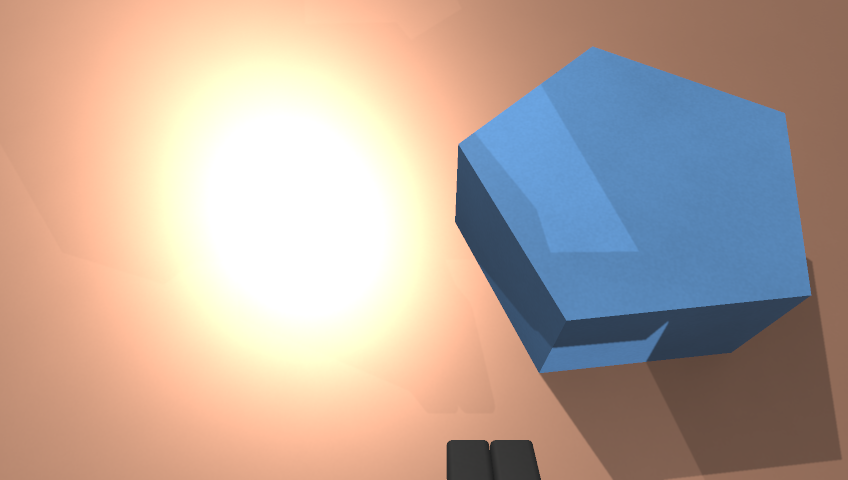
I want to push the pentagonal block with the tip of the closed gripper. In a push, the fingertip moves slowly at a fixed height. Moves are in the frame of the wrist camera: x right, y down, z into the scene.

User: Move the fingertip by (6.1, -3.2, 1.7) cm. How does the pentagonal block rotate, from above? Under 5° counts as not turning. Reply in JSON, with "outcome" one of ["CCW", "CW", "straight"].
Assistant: {"outcome": "CCW"}

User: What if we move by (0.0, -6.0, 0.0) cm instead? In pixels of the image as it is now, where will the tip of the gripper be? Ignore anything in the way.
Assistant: (488, 173)

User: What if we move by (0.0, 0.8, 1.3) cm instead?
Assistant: (482, 478)
